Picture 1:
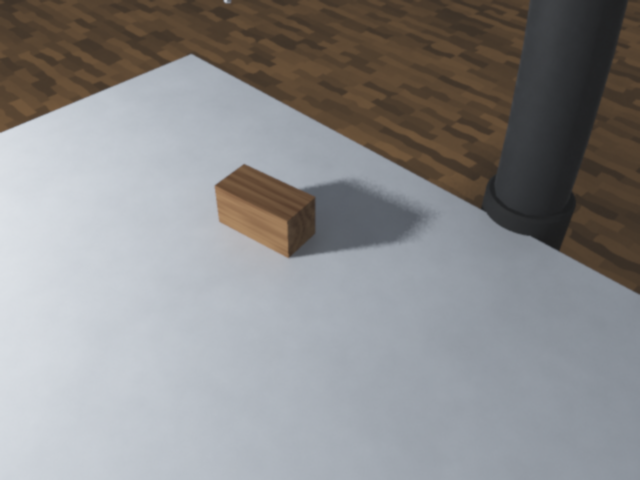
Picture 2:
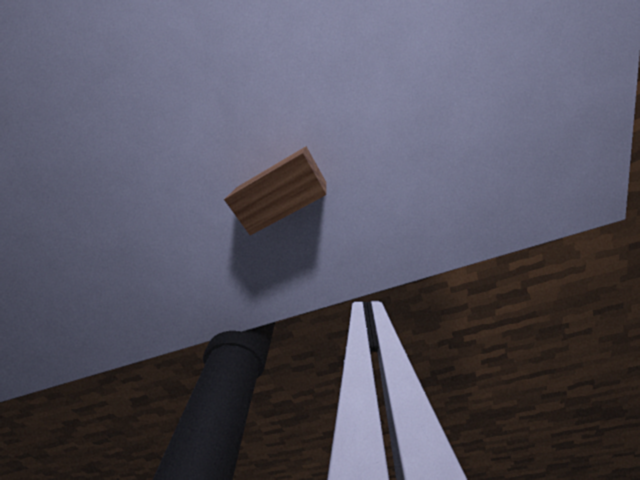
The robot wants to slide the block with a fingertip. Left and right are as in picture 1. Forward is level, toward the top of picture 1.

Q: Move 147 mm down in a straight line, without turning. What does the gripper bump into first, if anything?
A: Nothing
